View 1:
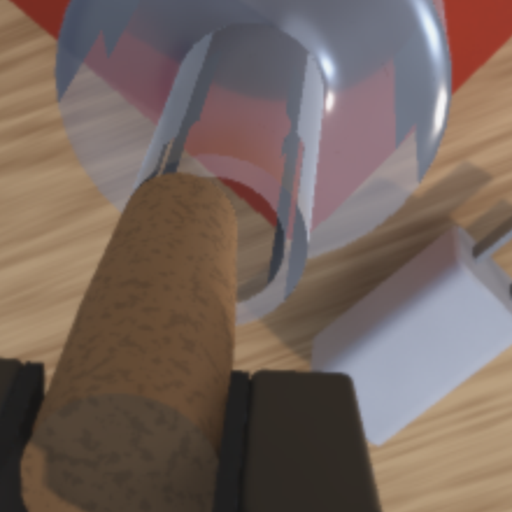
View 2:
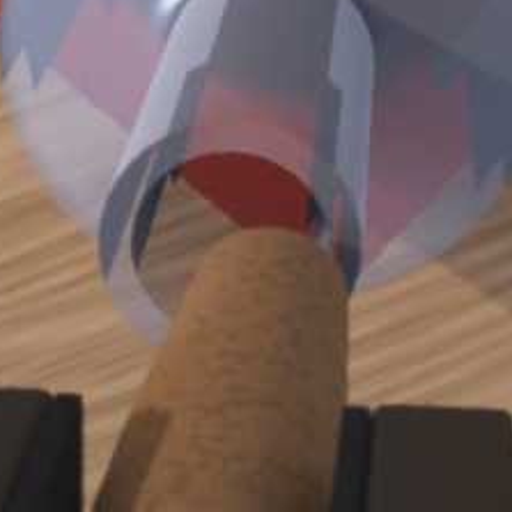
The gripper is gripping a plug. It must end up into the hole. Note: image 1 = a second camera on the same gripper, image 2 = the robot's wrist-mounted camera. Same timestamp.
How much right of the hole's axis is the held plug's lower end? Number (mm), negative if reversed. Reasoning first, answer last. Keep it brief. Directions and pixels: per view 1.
Tip at (179, 225), hole at (213, 242)
Gap along the axis ≈ 3.0 mm
Pushed straight in, it lands at (183, 213)
Its miss has a component of 36.7 px left
Scale that way ≈ 8.89 px/mm
Offset = 36.7 / 8.89 = 4.1 mm
Final answer: -4.1
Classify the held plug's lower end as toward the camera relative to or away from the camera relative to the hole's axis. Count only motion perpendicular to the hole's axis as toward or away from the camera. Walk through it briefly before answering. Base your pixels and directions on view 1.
View 1: tip at (179, 225), hole at (213, 242)
View 2: tip at (269, 301), hole at (230, 245)
Let g be the gap along the axis, d the offset away from view 1's camera, and s the offset to the right in view 1
s ≈ -4.1 mm
In view 1 it looks -0.9 mm out along the axis: 0.46 g + 0.89 d + 0.02 s = -0.9
In view 2 it looks 3.6 mm out along the axis: 0.41 g - 0.91 d - 0.03 s = 3.6
Solving: g = 3.0 mm, d = -2.5 mm
Final answer: Toward
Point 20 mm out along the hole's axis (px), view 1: (191, 334)
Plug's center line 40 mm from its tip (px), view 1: (130, 439)
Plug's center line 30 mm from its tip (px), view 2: (223, 499)
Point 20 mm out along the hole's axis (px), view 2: (205, 359)
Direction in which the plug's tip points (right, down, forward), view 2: [0.02, -0.20, 0.98]
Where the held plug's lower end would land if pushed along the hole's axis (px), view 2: (272, 285)
